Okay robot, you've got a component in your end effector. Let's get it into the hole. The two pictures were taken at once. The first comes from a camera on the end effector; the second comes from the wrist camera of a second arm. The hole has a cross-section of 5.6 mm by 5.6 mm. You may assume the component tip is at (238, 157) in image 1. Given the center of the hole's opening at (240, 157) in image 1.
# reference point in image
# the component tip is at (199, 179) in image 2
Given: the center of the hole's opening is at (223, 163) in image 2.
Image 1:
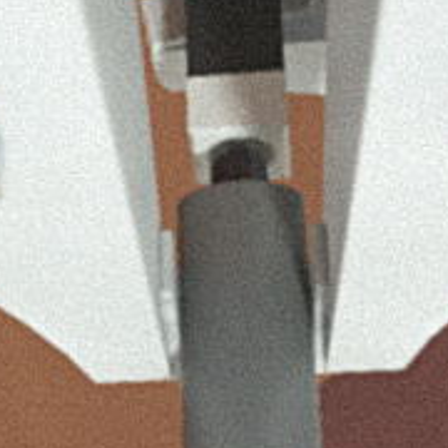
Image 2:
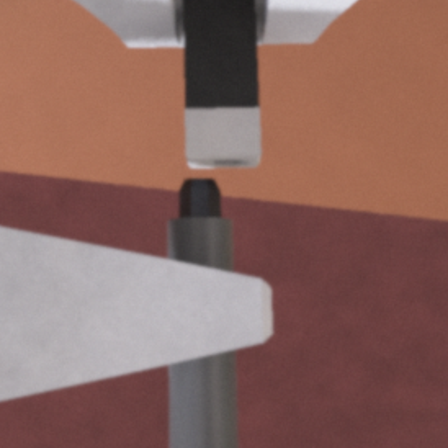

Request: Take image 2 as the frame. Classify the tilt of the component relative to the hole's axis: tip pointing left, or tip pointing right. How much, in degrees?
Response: 0.2 deg right
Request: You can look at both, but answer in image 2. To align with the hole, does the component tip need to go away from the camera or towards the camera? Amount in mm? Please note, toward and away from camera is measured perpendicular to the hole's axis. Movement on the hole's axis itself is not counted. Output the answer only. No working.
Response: 0.2 mm towards
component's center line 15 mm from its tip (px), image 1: (245, 313)
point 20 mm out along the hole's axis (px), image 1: (250, 363)
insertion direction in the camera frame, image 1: [-0.01, -0.91, 0.42]
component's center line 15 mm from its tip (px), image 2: (201, 312)
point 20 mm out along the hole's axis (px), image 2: (228, 342)
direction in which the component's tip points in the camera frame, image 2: [0.00, -0.97, 0.25]
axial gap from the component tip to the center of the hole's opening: 1.8 mm
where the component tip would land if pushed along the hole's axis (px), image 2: (199, 164)
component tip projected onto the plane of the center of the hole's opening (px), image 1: (237, 139)
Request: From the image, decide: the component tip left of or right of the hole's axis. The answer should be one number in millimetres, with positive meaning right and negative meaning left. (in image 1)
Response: -0.2
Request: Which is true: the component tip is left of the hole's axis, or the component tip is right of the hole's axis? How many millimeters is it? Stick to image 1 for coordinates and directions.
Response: 0.2 mm left
